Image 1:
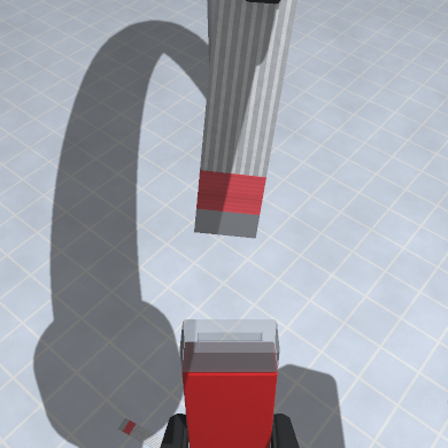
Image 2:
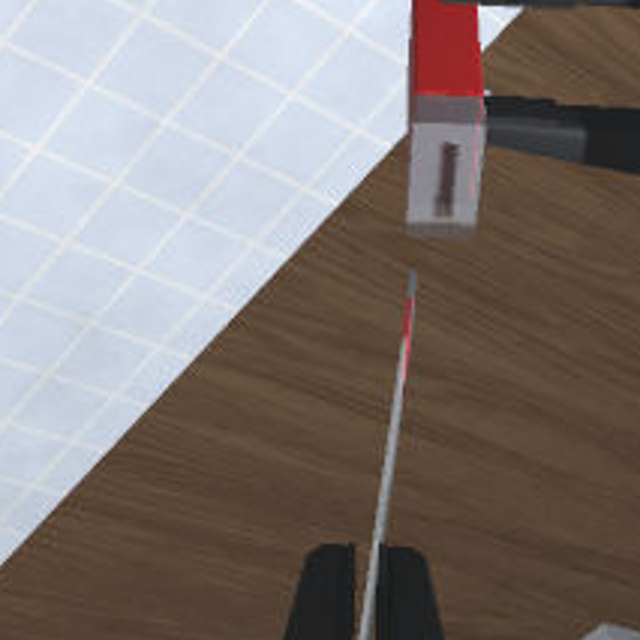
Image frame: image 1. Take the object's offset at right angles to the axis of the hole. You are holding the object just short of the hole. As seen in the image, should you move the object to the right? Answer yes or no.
Yes
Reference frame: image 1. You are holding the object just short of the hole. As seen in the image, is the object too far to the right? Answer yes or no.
No
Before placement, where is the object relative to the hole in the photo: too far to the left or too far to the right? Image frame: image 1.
It's too far to the left.
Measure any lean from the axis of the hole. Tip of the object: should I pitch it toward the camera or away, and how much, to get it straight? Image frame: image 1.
Away, 5°
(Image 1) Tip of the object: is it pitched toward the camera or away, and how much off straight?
Toward, 5°
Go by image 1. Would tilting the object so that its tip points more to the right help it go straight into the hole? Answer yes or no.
yes
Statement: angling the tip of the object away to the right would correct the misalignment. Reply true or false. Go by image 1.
true
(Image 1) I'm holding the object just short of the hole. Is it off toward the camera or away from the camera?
It's off away from the camera.
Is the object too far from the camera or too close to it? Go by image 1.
Too far from the camera, by 3.7 mm.
